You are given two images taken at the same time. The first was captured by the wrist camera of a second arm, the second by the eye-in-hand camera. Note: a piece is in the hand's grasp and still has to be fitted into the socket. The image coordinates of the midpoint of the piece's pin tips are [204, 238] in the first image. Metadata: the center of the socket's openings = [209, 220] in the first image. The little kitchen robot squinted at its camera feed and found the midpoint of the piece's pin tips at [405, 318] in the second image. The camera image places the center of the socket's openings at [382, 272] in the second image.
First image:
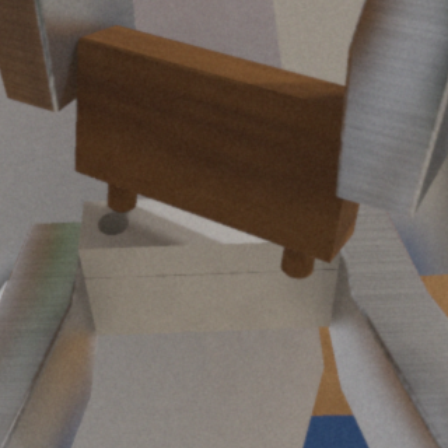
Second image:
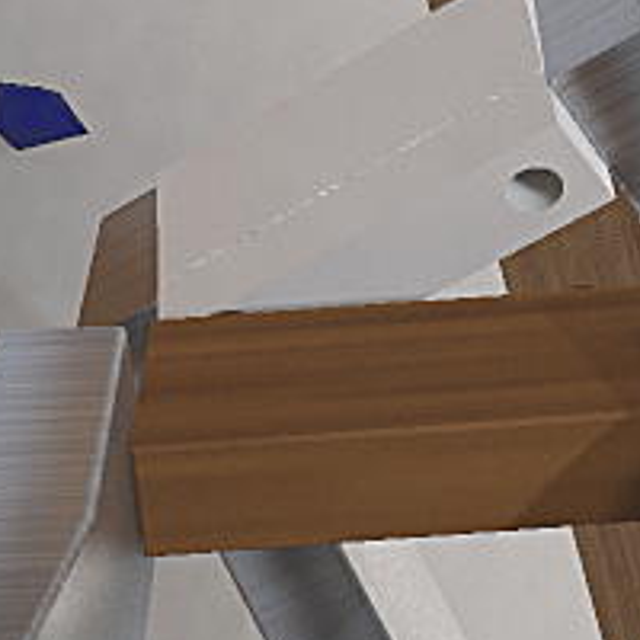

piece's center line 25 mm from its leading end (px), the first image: [222, 88]
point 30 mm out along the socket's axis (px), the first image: [204, 70]
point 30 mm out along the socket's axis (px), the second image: [418, 541]
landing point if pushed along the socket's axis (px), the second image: [404, 308]
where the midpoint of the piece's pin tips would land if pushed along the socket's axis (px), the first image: [204, 243]
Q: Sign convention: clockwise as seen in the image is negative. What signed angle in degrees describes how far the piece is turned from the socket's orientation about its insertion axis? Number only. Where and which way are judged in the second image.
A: -31
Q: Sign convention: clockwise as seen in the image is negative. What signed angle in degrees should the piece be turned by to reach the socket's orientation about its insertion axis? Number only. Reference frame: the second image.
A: 31
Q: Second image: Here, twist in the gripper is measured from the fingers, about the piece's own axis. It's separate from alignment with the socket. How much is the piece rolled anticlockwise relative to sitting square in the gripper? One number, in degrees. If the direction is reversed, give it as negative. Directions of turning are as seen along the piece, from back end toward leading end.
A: 1
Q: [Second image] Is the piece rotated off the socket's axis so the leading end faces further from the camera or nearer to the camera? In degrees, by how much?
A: further, 19°
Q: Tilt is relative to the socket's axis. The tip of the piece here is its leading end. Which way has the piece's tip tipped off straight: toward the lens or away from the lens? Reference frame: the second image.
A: Away from the lens, by 19°.
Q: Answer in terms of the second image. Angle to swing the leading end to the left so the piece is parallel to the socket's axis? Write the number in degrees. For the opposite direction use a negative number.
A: 1
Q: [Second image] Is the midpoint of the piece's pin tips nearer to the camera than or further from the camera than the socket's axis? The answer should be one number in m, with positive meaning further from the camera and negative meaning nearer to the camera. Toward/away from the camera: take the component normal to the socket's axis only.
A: 0.0049
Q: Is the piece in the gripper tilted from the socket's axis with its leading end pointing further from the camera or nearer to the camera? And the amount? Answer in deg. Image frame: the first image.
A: nearer, 18°
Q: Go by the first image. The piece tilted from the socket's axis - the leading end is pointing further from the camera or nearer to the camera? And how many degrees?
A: nearer, 18°
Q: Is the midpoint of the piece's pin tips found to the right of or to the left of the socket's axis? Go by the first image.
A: left
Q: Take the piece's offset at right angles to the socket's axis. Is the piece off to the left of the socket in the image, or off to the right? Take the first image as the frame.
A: It's off to the left.
